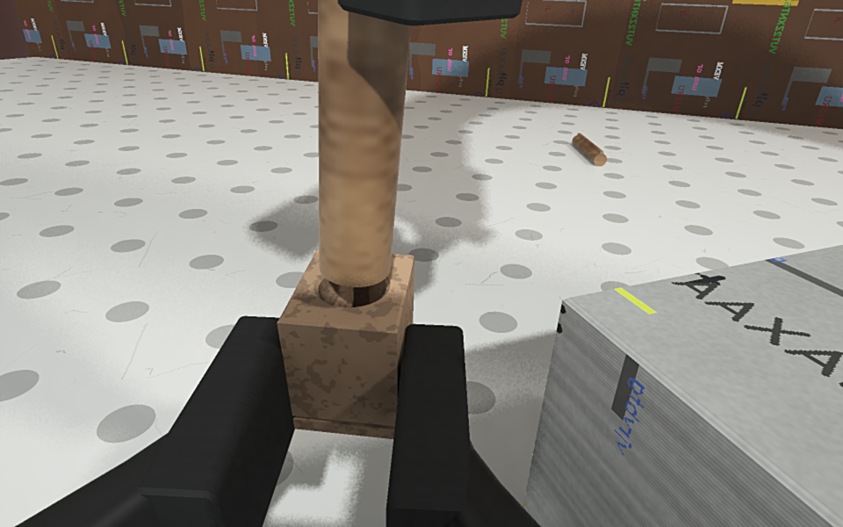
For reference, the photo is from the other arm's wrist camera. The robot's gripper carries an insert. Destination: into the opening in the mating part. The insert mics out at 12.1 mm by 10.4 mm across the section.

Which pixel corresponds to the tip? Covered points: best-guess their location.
(355, 266)

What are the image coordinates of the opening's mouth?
(352, 284)

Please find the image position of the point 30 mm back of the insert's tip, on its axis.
(364, 49)

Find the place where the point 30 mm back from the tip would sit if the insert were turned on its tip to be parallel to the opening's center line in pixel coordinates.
(342, 48)

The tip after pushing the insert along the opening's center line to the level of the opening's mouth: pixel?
(356, 296)

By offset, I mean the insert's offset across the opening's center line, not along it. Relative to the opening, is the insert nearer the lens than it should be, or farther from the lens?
Nearer

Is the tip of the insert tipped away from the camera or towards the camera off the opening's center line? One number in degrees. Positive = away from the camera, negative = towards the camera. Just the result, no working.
0.9

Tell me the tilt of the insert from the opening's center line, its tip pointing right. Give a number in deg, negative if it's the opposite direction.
-4.6

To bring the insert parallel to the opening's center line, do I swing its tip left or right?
Right

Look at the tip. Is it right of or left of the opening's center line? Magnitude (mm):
Right, 1 mm
